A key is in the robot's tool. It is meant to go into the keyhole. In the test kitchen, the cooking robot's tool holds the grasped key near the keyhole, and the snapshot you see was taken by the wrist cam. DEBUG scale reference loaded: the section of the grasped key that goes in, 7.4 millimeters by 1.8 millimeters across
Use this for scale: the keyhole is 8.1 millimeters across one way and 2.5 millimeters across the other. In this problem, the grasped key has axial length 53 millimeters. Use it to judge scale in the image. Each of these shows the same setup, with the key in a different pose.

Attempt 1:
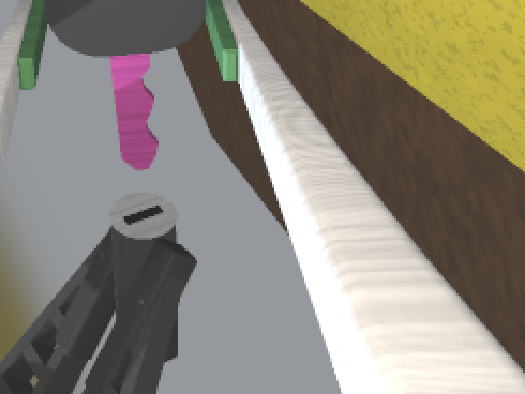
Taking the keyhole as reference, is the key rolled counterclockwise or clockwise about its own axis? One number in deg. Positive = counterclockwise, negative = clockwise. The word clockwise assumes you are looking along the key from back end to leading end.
-25
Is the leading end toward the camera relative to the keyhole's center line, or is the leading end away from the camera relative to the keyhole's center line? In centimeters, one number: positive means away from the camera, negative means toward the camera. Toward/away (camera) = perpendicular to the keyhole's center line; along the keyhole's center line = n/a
0.0

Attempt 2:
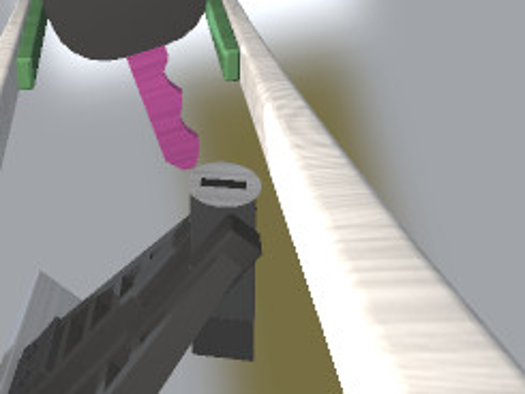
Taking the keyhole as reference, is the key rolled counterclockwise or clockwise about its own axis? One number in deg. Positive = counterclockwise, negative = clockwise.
11
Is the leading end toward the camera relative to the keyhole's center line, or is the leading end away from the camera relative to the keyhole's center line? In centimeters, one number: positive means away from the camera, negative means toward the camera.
0.4
